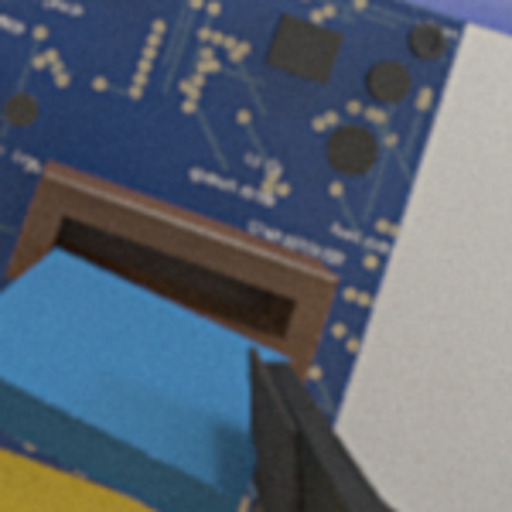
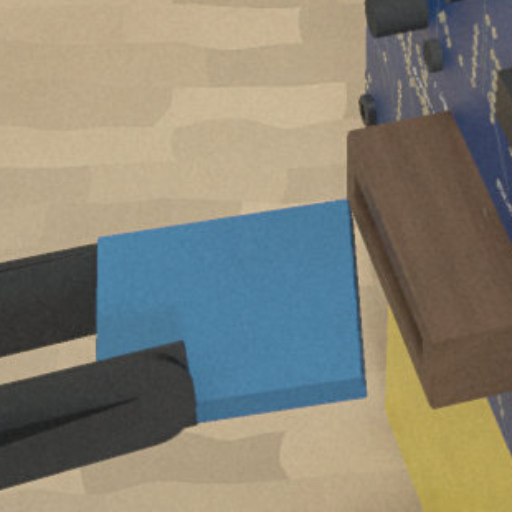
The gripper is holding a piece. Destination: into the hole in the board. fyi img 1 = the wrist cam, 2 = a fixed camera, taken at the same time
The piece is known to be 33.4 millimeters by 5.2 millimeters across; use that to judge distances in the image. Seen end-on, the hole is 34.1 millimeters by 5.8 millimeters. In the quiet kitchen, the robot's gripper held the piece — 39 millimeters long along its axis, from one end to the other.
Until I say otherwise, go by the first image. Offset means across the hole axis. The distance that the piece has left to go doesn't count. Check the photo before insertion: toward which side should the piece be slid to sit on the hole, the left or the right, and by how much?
The right, 1.7 mm
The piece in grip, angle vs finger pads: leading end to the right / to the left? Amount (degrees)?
Right, 16°
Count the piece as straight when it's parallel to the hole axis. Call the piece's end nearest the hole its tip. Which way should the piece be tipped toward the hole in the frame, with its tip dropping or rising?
dropping
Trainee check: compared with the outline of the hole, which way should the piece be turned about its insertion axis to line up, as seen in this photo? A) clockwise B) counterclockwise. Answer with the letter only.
B
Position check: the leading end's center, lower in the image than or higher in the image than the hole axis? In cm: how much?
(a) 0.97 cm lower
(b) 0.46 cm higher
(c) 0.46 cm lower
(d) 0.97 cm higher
c
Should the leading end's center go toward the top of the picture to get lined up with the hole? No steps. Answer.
Yes
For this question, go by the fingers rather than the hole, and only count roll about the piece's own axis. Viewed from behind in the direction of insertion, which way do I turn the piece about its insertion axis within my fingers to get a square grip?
Anticlockwise
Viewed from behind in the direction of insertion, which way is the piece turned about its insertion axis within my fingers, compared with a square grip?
Clockwise
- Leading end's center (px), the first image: (162,319)
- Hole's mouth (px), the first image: (172,277)
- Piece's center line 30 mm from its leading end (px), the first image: (100,408)
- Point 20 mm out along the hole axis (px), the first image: (183,310)
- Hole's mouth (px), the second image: (387,266)
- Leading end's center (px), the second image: (357,295)
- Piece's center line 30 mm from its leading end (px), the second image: (158,325)
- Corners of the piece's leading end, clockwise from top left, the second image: (348,198), (353,219), (367,397), (362,376)
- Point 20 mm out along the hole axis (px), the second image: (255,295)
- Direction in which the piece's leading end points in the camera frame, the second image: [0.99, -0.16, -0.04]
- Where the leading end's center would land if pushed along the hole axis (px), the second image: (386,288)
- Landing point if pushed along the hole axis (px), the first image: (160,312)
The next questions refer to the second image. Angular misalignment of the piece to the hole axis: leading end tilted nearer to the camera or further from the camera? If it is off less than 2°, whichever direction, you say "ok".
Nearer
